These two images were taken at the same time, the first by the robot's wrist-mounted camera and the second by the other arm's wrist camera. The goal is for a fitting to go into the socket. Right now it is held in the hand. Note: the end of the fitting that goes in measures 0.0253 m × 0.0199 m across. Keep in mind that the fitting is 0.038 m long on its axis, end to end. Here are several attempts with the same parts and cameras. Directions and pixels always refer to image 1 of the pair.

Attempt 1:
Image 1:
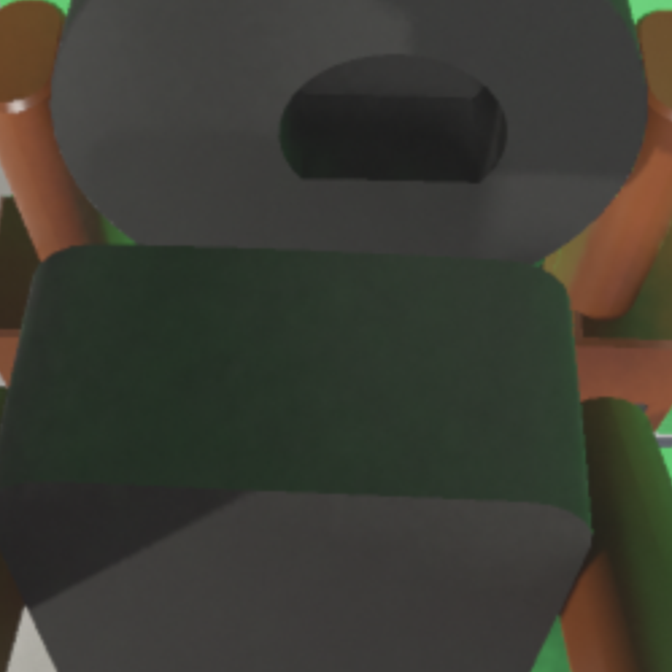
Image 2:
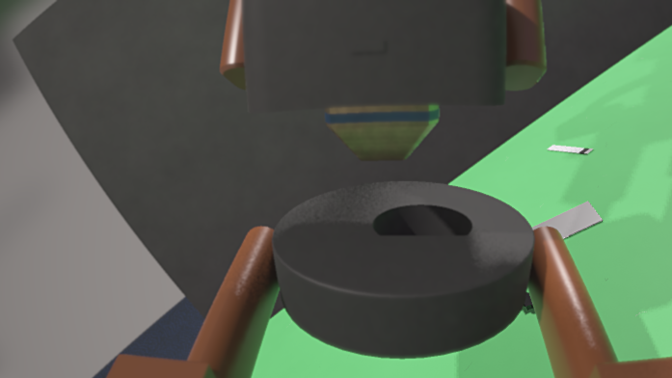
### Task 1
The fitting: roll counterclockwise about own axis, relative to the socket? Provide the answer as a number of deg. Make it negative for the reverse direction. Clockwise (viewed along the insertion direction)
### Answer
-1

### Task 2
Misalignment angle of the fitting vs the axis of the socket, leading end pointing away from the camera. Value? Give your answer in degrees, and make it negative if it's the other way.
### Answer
3

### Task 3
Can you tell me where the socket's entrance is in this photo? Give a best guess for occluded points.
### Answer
x=393, y=137

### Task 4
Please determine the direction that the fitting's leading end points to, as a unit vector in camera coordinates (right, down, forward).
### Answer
[0.04, -0.86, 0.51]

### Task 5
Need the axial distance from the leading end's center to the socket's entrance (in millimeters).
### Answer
18.8

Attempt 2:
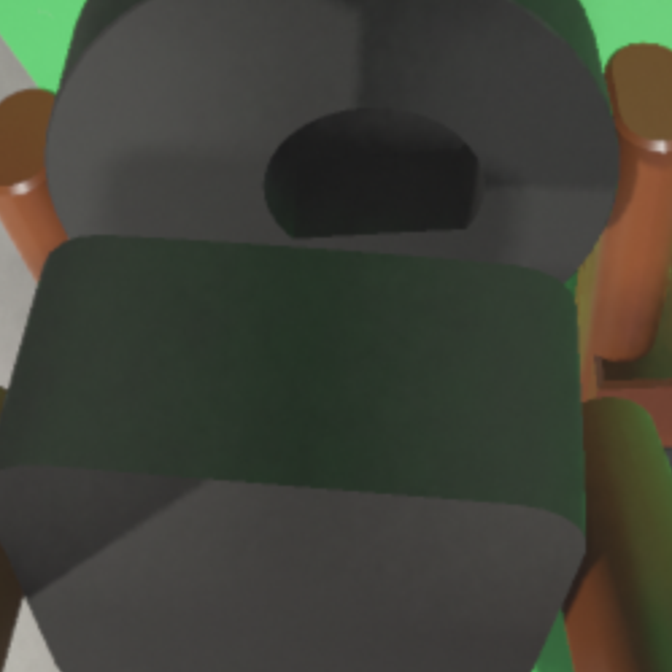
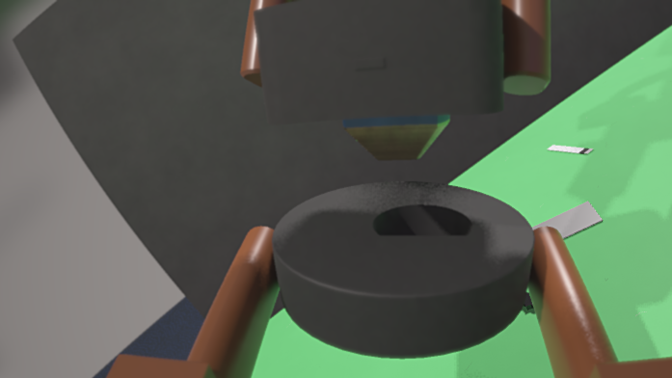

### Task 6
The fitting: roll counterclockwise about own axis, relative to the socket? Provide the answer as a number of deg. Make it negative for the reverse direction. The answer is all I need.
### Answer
-8

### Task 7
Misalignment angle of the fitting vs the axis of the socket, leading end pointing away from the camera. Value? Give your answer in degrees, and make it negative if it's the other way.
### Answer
0

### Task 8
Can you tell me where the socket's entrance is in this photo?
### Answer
x=374, y=190

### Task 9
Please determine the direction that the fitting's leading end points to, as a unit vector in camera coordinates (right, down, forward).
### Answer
[0.09, -0.85, 0.52]

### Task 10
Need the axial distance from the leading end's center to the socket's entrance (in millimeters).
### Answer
17.3

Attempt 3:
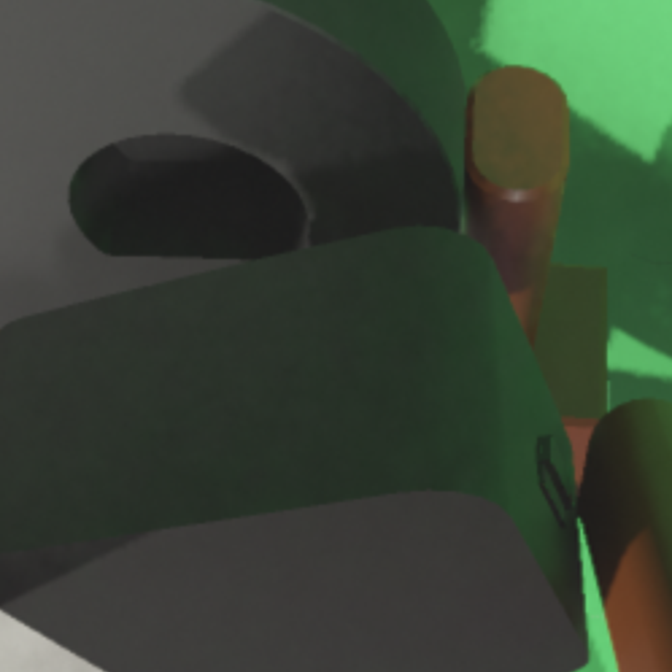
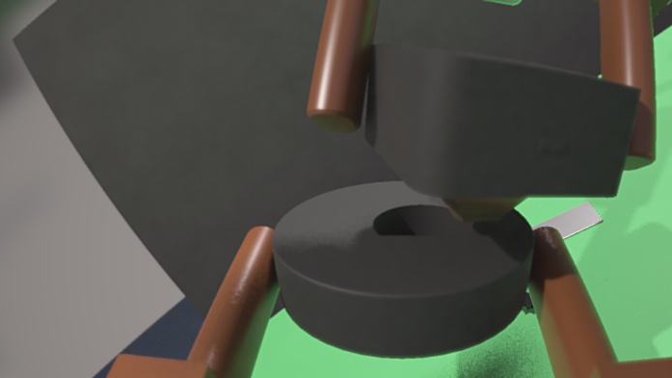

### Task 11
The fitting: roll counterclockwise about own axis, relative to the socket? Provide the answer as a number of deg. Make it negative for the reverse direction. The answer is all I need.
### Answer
18

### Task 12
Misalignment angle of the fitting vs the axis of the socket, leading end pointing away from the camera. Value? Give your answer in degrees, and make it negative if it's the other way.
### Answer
1

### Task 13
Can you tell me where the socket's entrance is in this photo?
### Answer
x=187, y=216

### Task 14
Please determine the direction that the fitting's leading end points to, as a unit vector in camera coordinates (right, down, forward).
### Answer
[0.02, -0.89, 0.46]

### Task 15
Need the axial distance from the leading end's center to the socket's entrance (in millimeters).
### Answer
4.6

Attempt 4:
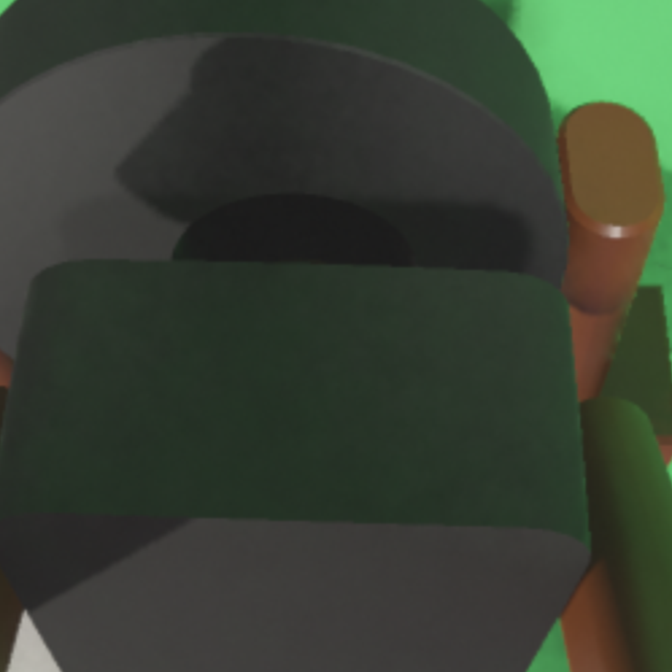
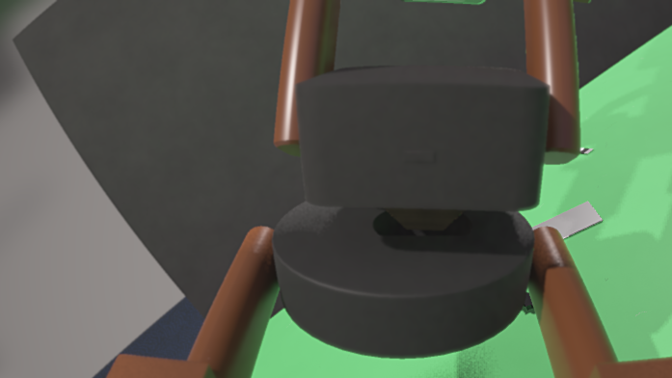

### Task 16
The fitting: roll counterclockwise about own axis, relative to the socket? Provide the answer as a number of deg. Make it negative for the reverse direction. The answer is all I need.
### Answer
-5

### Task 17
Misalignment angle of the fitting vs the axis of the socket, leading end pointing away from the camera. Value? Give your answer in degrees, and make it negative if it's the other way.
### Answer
0

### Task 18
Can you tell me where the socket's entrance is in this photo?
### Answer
x=293, y=272

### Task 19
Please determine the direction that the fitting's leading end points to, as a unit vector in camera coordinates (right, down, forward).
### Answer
[0.03, -0.89, 0.45]

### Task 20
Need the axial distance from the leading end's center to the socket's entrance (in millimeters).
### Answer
0.6

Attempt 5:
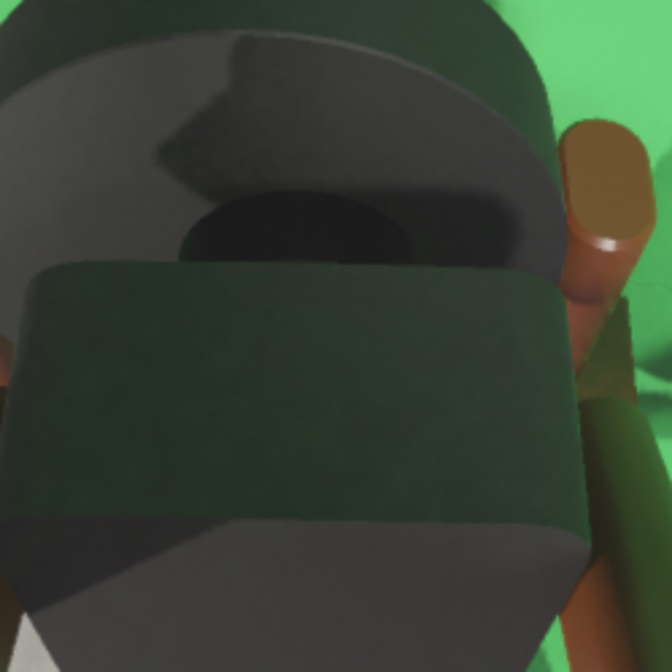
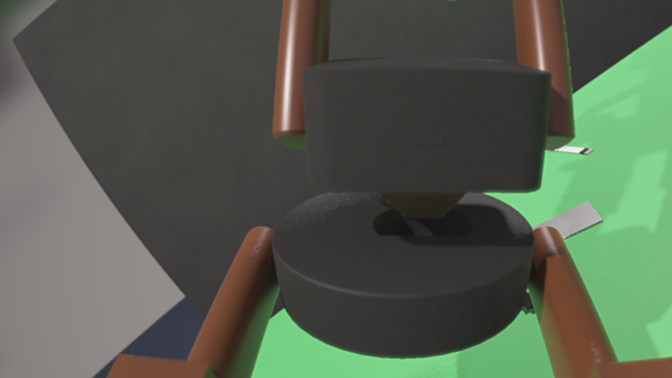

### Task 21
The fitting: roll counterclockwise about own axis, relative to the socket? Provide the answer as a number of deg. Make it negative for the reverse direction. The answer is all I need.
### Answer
0

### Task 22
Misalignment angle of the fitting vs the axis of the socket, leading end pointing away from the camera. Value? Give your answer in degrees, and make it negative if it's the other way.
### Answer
0

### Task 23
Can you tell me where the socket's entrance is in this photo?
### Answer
x=298, y=267

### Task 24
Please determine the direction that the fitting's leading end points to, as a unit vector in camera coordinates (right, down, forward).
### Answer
[0.02, -0.89, 0.46]

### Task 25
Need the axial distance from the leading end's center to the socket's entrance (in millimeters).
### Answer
2.9

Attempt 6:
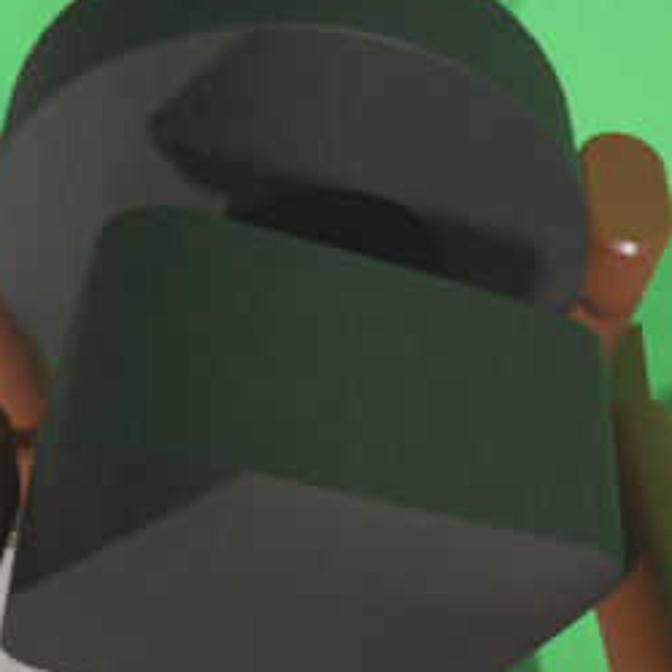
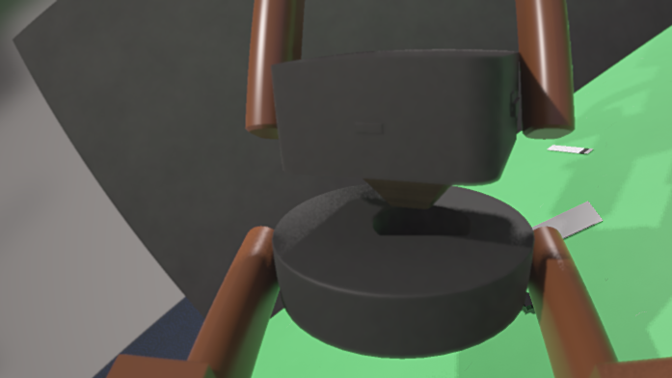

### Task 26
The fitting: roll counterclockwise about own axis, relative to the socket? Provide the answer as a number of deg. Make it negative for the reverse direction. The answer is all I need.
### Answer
-19

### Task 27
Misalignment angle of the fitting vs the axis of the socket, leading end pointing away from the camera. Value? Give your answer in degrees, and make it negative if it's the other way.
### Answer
0

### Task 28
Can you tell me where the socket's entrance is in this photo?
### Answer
x=329, y=270

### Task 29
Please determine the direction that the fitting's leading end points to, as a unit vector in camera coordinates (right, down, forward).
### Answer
[0.05, -0.85, 0.52]

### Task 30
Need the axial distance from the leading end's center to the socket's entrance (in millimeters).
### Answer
5.0
